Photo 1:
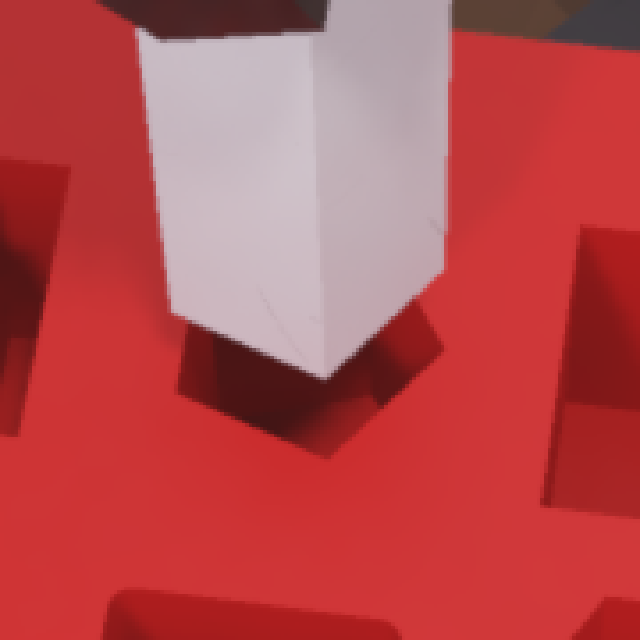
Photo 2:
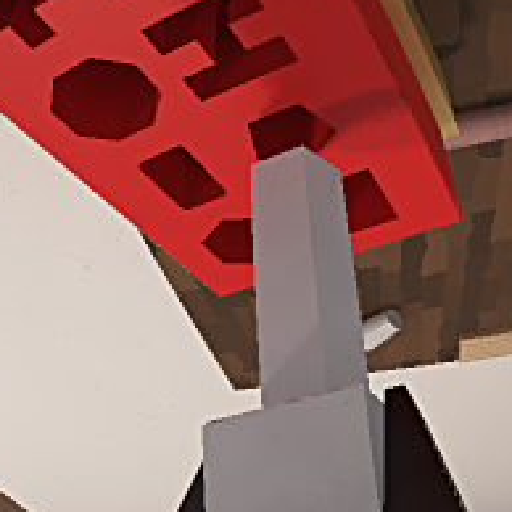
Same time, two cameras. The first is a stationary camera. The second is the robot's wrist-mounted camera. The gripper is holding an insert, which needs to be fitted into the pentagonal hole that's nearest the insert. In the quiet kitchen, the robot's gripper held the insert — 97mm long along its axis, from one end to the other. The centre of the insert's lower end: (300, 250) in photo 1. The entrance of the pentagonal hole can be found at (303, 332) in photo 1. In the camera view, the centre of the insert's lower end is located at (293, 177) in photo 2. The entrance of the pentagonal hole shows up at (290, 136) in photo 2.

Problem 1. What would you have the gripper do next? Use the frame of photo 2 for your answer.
It's lined up and straight, so guide it straight in.
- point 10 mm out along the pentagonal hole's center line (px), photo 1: (300, 276)
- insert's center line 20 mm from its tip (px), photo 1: (294, 125)
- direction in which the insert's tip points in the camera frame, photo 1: [0.01, 0.34, 0.94]
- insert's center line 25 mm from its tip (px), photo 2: (300, 258)
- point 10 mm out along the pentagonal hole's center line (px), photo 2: (292, 164)
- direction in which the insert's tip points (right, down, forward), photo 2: [-0.11, -0.89, 0.44]
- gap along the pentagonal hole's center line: 14.6 mm
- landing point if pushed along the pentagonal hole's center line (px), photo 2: (290, 137)
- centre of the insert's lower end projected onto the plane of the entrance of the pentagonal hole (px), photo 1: (305, 333)
